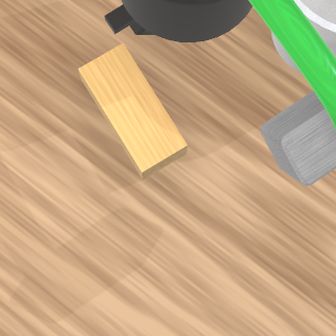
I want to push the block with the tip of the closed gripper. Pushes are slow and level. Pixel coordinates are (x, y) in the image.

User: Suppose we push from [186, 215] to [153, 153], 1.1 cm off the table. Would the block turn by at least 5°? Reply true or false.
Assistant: false
